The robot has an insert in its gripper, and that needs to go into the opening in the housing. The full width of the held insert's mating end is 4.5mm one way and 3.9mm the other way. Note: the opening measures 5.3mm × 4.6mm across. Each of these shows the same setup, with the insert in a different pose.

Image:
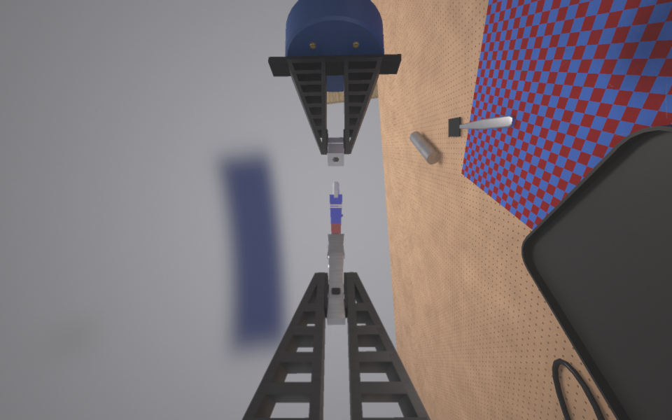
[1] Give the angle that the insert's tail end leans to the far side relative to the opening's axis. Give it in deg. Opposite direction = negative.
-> 0
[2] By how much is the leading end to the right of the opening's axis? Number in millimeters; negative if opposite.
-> 0
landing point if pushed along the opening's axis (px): [335, 159]
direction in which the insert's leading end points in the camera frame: [0.00, -0.72, 0.70]

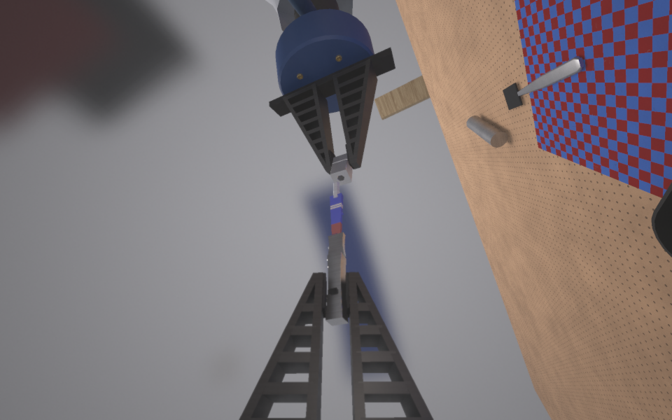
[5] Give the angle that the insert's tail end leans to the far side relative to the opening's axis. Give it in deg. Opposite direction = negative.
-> 3
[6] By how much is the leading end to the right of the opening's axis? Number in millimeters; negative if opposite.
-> -3
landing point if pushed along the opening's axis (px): [337, 175]
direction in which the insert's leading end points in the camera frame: [0.00, -0.72, 0.70]

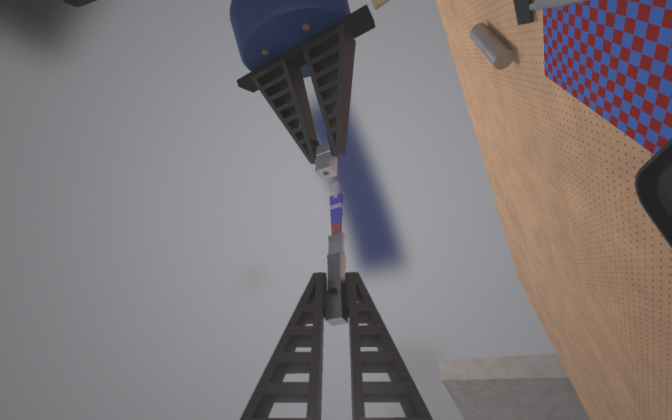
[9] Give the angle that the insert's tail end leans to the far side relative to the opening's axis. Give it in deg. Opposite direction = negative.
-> -16
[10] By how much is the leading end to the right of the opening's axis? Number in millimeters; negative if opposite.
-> 7
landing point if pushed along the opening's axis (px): [336, 170]
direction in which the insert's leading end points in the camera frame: [0.00, -0.72, 0.70]

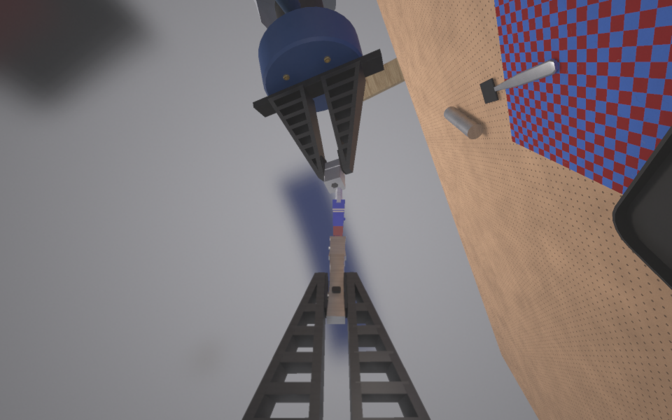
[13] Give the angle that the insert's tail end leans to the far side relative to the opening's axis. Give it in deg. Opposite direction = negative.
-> -4
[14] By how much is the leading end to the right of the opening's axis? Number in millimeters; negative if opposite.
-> 3
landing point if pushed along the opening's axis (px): [338, 184]
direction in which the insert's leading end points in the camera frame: [0.02, -0.66, 0.75]

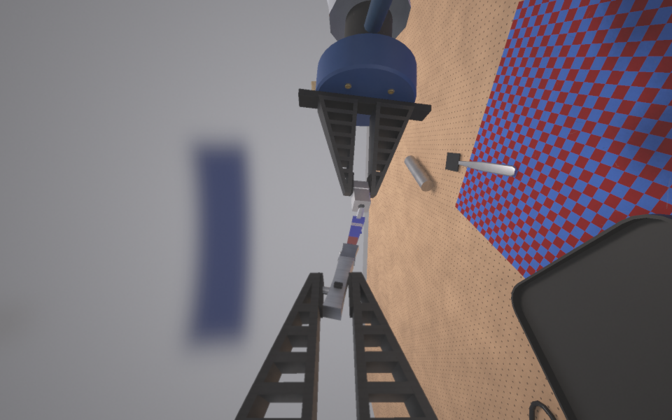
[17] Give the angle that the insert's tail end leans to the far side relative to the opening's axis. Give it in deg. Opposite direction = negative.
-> -19
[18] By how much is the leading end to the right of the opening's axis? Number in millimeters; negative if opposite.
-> 0
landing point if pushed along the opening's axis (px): [360, 204]
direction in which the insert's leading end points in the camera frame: [0.22, -0.47, 0.86]

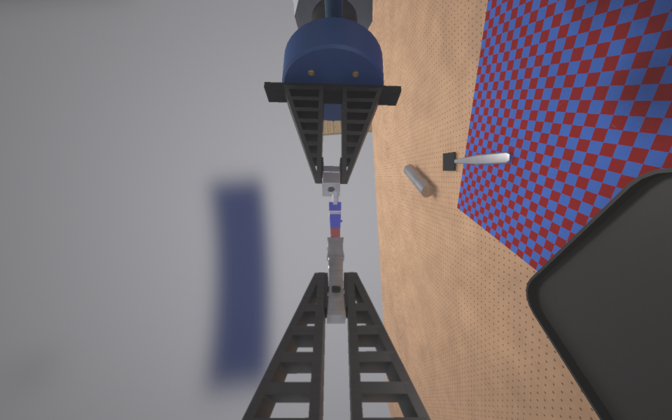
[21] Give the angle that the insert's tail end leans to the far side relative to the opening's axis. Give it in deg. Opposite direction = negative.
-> 0
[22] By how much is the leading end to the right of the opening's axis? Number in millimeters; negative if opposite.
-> 3
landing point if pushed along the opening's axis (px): [334, 192]
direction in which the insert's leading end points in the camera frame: [-0.01, -0.63, 0.77]

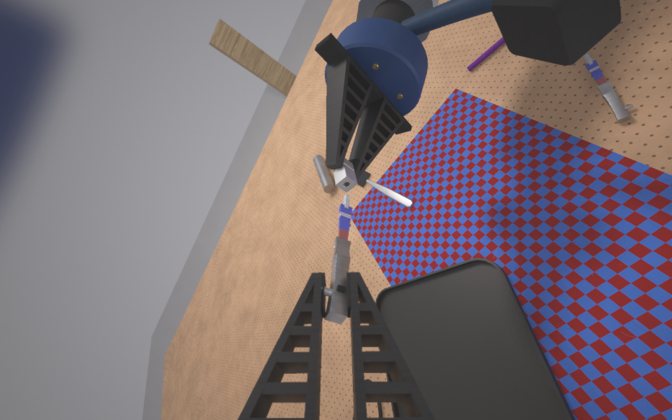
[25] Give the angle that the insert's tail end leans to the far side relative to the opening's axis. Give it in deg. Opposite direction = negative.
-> -15
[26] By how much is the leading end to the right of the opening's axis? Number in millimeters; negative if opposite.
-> -2
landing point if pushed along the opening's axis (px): [344, 186]
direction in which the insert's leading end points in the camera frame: [0.09, -0.60, 0.80]

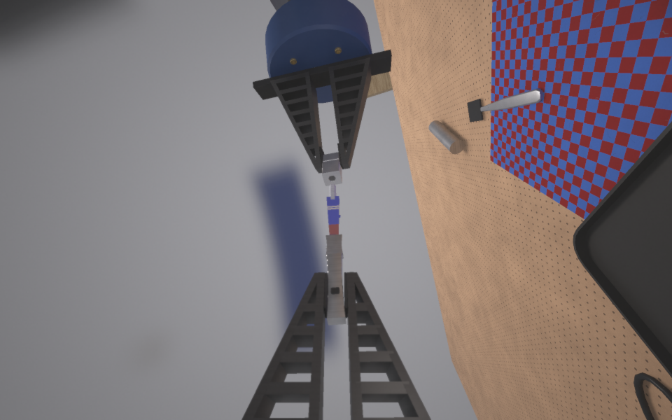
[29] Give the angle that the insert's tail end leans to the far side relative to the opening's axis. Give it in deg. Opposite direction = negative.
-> -2
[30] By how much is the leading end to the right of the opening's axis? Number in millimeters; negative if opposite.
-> 0
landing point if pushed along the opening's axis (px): [332, 179]
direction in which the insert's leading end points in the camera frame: [-0.03, -0.70, 0.72]
